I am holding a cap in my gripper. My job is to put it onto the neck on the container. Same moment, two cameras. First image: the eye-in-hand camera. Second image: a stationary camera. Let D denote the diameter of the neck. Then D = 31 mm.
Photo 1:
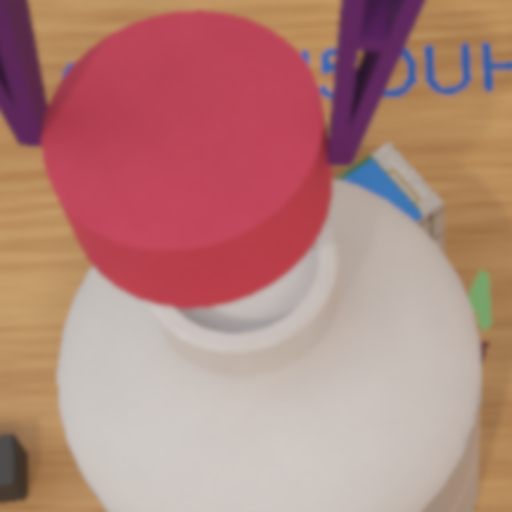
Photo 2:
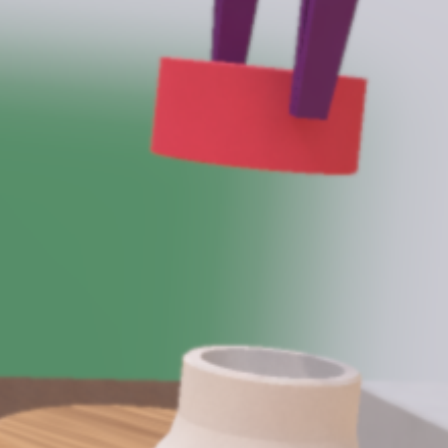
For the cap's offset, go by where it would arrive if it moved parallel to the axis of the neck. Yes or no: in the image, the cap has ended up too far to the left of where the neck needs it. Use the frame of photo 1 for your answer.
Yes

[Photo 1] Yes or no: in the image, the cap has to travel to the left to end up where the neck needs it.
No

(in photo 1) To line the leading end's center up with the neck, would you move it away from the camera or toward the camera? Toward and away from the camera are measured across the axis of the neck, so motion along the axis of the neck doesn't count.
away

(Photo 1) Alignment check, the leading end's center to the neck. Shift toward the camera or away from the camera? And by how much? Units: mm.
7 mm away
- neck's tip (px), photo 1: (238, 259)
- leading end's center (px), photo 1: (200, 189)
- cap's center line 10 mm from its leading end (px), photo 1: (189, 150)
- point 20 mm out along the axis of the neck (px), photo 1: (220, 196)
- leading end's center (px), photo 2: (253, 161)
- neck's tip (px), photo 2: (272, 363)
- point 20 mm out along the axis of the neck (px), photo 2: (284, 248)
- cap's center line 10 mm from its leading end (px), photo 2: (259, 103)
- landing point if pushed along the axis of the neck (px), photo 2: (233, 361)
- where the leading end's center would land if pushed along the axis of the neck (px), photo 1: (234, 302)
